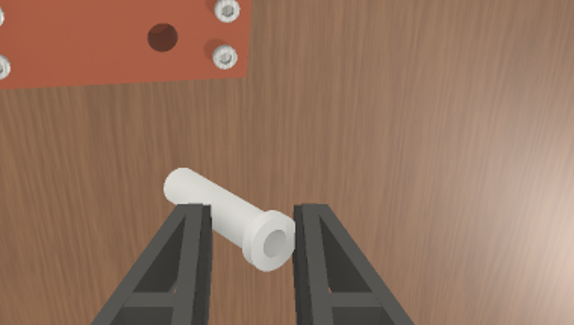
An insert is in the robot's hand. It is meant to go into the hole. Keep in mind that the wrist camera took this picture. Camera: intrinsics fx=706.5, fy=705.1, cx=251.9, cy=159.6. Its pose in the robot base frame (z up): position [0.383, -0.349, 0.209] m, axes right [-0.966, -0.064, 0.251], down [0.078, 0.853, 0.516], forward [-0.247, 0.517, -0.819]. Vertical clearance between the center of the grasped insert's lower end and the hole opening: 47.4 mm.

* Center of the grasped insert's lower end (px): [180, 185]
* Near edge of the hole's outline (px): [158, 23]
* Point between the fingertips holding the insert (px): [252, 226]
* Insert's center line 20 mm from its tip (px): [255, 231]
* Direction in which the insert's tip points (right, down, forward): [-0.61, -0.30, 0.74]
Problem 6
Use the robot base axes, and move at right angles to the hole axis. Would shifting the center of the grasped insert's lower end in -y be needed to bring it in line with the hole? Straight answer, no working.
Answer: Yes
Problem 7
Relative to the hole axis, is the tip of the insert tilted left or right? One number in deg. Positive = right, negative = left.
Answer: -24
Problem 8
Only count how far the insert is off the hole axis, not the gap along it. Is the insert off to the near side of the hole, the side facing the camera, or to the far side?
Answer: far
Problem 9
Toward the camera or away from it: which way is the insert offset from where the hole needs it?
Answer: Away
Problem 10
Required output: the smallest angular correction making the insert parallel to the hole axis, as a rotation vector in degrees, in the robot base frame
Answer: [-10, 22, 0]
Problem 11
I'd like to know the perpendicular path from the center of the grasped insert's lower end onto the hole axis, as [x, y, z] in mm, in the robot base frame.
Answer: [-4.2, -6.5, 0.0]
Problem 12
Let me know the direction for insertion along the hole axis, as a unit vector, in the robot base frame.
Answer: [0.00, 0.00, -1.00]
